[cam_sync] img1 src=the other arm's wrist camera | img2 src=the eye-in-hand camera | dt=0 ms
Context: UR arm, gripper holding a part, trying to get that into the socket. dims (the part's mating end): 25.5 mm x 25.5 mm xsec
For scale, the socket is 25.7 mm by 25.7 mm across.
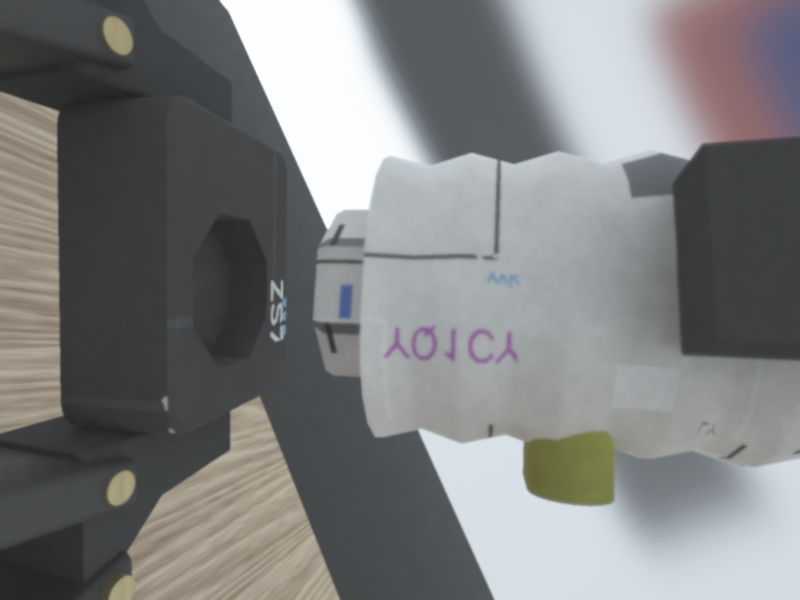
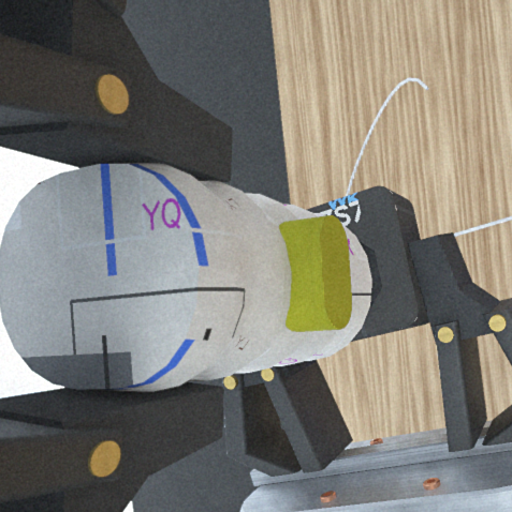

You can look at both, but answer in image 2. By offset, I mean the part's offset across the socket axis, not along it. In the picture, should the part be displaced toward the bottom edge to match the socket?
No
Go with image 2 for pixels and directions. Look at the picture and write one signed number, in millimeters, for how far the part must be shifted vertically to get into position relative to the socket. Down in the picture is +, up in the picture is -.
-3.1 mm
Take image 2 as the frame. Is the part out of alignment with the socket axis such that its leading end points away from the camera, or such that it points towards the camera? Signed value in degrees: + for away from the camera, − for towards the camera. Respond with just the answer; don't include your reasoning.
0
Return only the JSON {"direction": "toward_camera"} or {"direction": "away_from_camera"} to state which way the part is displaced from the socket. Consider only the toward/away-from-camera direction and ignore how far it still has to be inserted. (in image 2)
{"direction": "toward_camera"}
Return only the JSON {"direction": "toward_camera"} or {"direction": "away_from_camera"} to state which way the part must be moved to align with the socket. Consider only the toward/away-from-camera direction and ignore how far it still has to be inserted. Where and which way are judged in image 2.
{"direction": "away_from_camera"}
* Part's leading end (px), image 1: (340, 294)
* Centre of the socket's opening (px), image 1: (235, 290)
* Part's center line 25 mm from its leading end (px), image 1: (496, 299)
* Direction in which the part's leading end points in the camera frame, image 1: [-0.98, -0.03, 0.18]
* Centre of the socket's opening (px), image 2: (338, 279)
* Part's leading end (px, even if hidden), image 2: (306, 288)
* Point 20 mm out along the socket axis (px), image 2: (304, 276)
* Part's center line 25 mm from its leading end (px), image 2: (247, 286)
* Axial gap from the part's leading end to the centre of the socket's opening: 20.3 mm
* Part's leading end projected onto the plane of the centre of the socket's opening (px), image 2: (341, 290)
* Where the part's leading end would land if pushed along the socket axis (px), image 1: (225, 291)
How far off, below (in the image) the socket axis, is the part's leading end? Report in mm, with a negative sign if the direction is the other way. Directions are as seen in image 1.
+0.2
